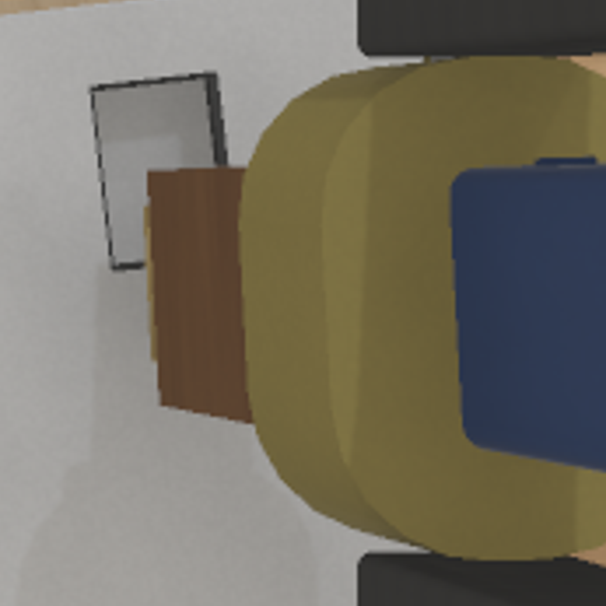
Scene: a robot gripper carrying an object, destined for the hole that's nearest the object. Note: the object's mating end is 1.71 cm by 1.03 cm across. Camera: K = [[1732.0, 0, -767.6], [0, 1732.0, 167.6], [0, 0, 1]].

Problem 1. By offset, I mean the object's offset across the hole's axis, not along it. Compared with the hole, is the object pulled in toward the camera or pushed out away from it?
Pushed out
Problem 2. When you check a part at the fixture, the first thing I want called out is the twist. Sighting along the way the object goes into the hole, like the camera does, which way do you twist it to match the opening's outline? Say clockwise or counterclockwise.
counterclockwise
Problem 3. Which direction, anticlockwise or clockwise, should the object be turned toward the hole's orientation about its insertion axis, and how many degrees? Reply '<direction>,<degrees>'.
anticlockwise,4
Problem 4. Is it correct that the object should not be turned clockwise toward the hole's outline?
Yes
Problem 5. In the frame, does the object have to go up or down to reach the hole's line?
It has to go up in the frame.
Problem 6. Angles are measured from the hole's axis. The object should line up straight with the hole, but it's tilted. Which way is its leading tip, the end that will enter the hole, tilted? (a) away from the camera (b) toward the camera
b
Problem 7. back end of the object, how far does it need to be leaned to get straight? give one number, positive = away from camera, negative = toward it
-5°
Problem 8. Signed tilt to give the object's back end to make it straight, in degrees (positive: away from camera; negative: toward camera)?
-5°
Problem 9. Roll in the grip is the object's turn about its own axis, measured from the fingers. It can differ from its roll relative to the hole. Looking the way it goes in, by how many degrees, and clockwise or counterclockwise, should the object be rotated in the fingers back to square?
It should be rotated 3° clockwise back to square.
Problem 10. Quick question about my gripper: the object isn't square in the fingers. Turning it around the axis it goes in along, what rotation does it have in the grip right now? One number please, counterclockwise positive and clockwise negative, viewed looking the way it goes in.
3°
